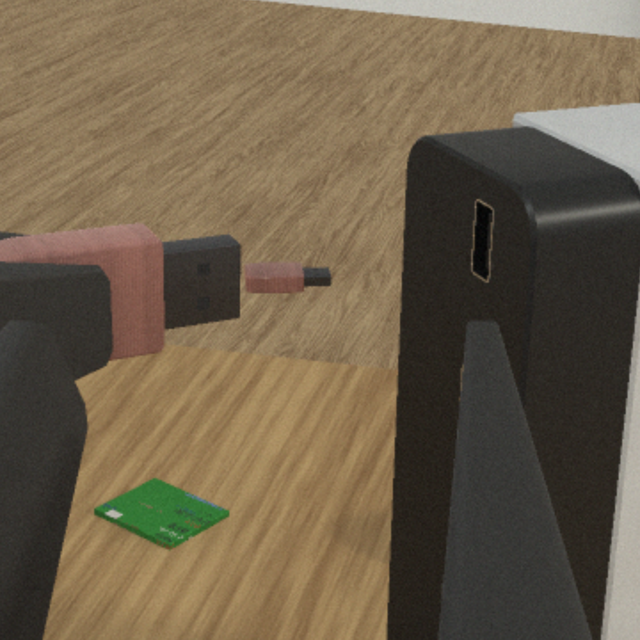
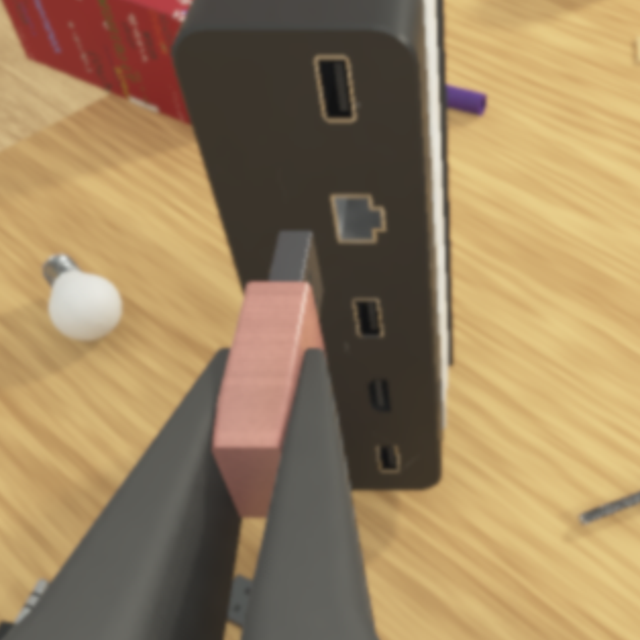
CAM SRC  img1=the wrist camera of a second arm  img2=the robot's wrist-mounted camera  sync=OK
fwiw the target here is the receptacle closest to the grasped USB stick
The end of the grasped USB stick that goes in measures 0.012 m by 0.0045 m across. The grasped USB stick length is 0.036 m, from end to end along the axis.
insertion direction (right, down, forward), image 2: [0.00, -0.75, 0.66]
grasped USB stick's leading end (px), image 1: (235, 276)
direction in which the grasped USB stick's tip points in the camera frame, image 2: [0.00, -0.74, 0.67]
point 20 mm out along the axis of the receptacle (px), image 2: (322, 161)
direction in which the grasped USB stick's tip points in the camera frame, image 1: [0.82, -0.13, 0.56]
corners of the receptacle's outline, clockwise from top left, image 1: (476, 199), (493, 209), (488, 281), (472, 271)
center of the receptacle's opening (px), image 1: (482, 240)
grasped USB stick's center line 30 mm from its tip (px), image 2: (267, 439)
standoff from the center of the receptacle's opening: 43 mm
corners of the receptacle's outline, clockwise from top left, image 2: (316, 57), (346, 57), (354, 119), (325, 119)
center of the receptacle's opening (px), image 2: (335, 89)
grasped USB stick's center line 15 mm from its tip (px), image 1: (134, 290)
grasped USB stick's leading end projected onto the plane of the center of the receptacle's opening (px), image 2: (335, 89)
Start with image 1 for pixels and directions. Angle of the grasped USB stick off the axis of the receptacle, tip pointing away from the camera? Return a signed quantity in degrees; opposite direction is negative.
0.1
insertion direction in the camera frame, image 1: [0.82, -0.13, 0.56]
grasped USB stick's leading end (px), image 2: (302, 261)
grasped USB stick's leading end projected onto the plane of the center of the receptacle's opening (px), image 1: (482, 240)
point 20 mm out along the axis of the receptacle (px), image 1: (374, 256)
